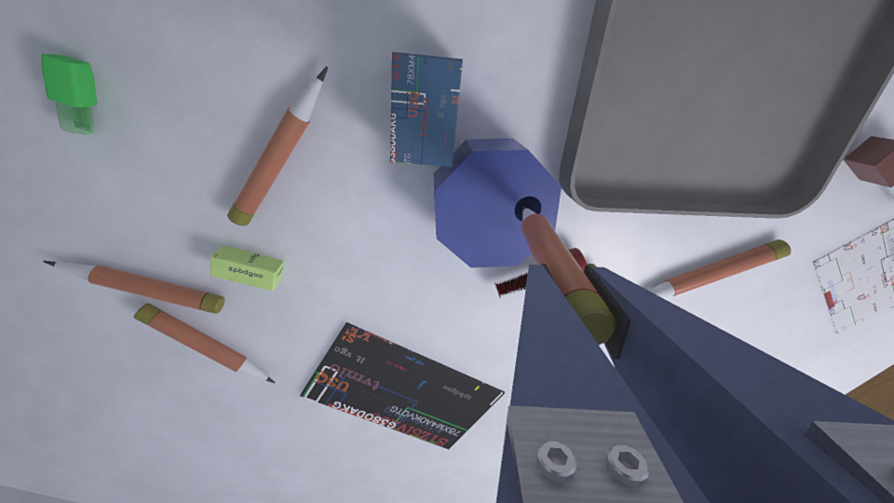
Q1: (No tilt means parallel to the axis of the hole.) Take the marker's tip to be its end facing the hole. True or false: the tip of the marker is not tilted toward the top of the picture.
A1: True

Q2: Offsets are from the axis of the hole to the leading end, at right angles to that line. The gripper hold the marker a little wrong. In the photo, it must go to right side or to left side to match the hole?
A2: Right side

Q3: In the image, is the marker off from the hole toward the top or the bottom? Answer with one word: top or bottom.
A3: top

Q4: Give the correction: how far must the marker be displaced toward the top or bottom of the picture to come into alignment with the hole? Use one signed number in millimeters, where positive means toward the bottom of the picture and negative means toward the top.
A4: +1 mm

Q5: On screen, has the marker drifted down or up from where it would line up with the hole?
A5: Up

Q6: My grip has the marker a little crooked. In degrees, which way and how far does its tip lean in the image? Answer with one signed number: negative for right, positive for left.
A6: -5°
